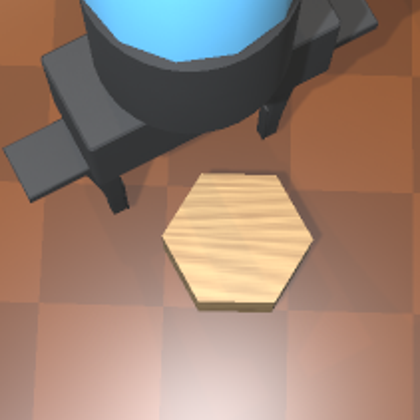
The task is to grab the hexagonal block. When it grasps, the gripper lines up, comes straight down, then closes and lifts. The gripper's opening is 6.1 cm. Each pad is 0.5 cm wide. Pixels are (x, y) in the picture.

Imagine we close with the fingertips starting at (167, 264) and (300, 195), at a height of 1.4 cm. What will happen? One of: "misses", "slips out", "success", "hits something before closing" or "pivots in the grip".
success
